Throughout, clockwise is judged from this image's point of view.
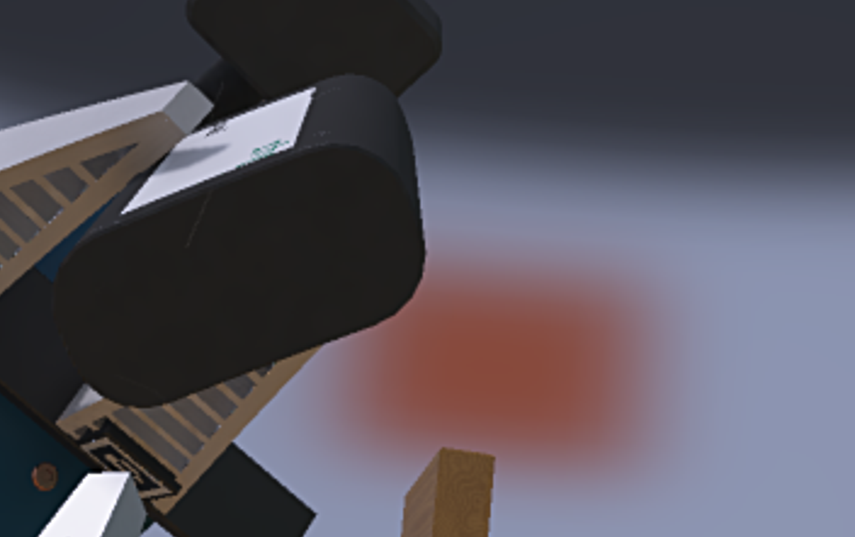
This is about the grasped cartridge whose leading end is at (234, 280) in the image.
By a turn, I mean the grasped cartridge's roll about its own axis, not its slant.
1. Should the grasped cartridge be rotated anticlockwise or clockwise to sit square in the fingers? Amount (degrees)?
24 degrees anticlockwise
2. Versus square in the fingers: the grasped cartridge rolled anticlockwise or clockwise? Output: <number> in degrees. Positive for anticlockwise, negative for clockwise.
-24
